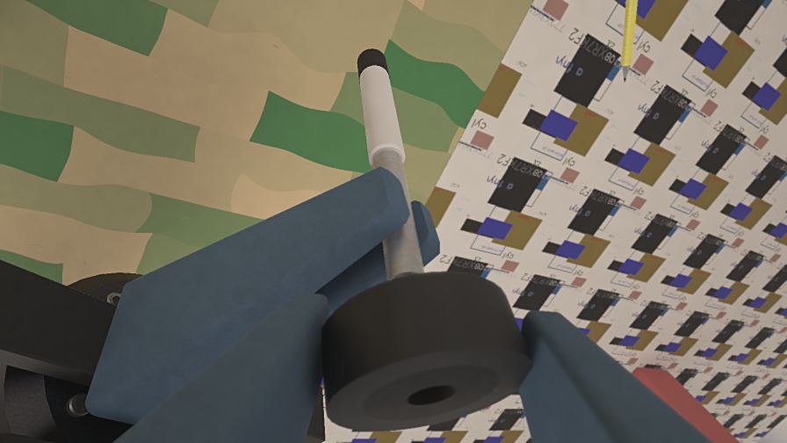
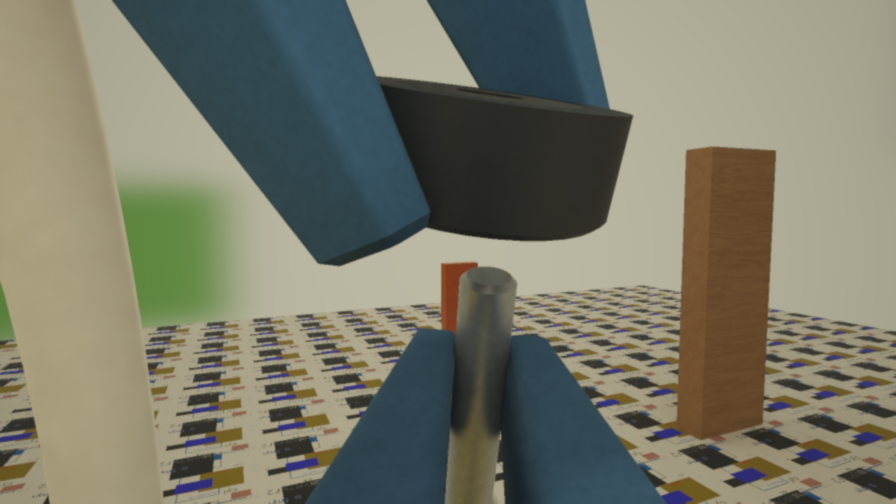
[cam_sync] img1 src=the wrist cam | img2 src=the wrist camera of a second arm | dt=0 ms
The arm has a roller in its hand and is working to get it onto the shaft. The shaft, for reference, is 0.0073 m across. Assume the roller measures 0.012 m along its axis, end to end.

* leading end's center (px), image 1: (414, 322)
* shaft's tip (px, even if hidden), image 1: (407, 286)
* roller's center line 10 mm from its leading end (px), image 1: (428, 381)
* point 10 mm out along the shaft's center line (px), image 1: (415, 334)
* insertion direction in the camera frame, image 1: [-0.11, -0.73, 0.68]
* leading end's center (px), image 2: (473, 197)
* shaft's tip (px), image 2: (488, 275)
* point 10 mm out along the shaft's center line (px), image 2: (495, 198)
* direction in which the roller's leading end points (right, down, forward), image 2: [-0.13, 0.93, 0.35]
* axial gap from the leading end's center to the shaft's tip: 0.0095 m
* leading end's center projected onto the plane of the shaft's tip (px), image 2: (468, 268)
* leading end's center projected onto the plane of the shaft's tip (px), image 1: (407, 277)
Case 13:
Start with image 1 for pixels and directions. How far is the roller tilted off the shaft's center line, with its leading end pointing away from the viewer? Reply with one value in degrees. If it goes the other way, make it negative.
-3.1
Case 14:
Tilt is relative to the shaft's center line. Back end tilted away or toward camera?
away
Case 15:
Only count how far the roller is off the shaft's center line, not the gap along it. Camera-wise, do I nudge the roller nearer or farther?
farther
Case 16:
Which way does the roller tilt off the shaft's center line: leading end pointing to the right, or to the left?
left
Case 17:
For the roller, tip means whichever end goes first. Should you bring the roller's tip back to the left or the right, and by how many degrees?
The right, 3.6°
